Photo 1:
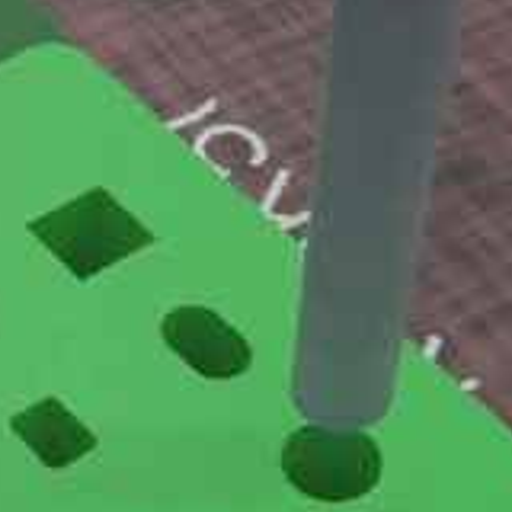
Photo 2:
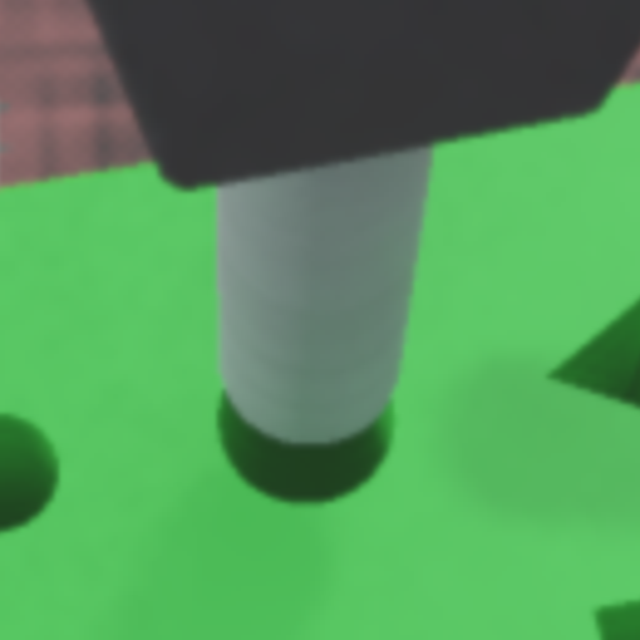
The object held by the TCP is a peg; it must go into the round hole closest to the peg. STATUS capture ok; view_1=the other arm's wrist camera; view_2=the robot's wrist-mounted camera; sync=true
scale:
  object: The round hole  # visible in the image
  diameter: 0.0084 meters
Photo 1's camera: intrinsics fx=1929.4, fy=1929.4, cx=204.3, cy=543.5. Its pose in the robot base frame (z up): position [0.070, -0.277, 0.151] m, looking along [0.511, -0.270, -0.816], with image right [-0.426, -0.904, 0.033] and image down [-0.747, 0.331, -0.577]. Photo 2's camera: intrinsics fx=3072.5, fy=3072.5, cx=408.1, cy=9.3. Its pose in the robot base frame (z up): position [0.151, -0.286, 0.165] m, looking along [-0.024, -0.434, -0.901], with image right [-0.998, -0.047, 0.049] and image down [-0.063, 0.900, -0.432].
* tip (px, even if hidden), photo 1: (340, 394)
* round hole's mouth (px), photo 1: (331, 460)
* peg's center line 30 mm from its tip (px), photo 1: (383, 101)
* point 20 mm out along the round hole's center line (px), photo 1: (355, 293)
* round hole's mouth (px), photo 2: (306, 418)
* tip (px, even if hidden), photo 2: (310, 359)
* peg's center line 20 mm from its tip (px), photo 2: (322, 188)
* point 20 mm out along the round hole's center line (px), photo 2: (315, 266)
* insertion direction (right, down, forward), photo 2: [-0.05, 0.43, 0.90]
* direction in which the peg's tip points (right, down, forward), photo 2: [-0.05, 0.43, 0.90]
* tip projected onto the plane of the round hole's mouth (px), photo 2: (306, 418)
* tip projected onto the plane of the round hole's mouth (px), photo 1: (331, 460)
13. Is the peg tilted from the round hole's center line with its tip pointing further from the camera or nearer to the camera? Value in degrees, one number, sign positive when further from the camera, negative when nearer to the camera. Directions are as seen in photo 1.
0
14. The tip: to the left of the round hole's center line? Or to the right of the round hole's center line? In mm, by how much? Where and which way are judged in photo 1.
0.0 mm
